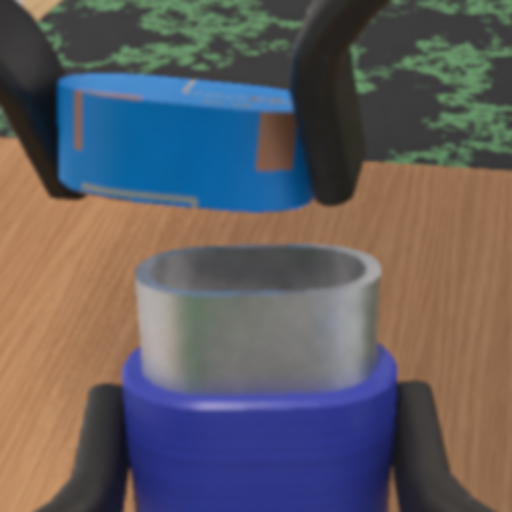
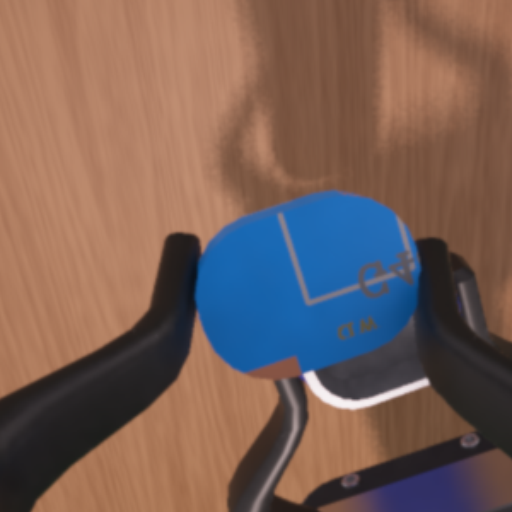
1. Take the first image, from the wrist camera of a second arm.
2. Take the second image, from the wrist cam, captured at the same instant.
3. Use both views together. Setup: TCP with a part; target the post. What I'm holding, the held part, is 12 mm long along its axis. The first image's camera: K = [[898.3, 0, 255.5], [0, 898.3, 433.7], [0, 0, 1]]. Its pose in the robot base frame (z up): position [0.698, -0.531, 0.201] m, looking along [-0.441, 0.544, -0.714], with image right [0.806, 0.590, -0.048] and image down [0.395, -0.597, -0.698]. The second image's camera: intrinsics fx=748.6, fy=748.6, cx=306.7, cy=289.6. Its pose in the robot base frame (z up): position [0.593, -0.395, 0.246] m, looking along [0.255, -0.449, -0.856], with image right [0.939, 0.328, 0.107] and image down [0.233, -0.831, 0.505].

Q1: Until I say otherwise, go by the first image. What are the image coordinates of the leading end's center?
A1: (188, 185)
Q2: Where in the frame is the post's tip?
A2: (257, 267)
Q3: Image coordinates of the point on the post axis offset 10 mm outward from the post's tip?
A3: (256, 184)
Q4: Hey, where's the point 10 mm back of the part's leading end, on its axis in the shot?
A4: (192, 109)
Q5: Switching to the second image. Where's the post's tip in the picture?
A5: (381, 345)
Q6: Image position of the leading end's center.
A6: (300, 275)
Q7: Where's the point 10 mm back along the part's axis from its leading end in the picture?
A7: (308, 286)
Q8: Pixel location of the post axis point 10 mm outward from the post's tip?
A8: (390, 363)
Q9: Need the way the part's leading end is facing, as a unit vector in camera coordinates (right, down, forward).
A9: [-0.14, -0.19, 0.97]
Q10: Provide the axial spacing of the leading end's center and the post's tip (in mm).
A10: 6.0
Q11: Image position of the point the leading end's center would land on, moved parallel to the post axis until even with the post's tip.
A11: (299, 268)
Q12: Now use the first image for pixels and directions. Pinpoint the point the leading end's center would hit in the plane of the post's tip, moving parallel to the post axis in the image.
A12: (190, 229)
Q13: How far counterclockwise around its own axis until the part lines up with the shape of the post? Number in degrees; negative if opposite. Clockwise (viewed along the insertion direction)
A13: 3
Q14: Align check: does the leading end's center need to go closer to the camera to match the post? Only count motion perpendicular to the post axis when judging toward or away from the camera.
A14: yes
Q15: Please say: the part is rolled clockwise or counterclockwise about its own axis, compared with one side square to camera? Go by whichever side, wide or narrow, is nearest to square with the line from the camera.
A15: clockwise
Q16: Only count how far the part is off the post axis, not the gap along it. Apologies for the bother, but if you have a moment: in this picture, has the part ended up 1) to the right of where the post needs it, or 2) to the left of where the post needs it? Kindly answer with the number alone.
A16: 2
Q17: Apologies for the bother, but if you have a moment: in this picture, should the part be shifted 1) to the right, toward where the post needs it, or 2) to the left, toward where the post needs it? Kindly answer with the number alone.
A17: 1
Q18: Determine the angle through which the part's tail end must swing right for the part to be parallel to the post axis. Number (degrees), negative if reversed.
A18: -6
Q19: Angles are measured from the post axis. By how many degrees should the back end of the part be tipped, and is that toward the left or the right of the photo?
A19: 6°, toward the left.
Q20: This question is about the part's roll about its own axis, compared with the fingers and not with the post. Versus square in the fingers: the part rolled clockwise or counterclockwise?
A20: counterclockwise
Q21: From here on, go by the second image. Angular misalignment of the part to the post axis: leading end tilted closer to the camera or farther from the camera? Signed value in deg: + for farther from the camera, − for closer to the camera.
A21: 0
